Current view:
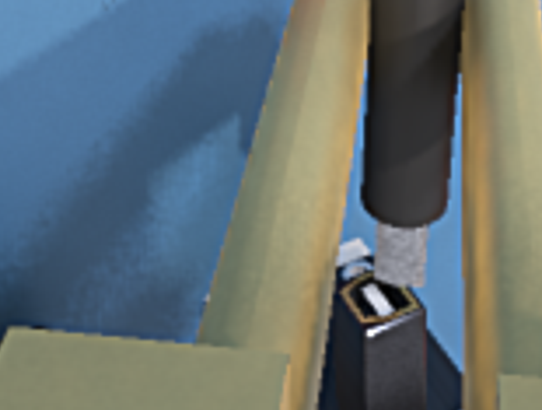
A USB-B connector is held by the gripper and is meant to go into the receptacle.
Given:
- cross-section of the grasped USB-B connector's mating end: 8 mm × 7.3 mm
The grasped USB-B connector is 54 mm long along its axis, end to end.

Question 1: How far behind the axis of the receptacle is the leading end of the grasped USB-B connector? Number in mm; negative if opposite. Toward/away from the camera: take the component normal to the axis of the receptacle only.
-1.5

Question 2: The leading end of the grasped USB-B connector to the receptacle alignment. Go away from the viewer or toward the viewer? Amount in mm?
away, 1.5 mm

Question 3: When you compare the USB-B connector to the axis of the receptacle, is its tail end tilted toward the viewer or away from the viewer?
away

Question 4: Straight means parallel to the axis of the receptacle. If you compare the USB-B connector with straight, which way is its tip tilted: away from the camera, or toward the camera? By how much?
Toward the camera, 5 degrees

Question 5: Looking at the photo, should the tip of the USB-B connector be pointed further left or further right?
It should be pointed further right.

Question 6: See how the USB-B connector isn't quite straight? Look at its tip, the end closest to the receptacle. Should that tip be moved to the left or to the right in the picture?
Right

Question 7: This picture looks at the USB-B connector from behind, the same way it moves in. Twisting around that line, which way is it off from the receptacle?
Clockwise.
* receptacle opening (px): (377, 296)
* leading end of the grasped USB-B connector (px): (399, 268)
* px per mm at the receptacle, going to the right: 6.6
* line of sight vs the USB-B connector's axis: 51°
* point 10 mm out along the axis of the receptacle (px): (376, 245)
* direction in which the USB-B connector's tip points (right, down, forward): [-0.03, 0.93, 0.37]
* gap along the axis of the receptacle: 7.0 mm
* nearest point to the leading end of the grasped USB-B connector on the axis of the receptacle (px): (376, 261)
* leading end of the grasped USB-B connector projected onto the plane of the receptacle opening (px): (400, 303)
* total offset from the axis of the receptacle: 3.7 mm
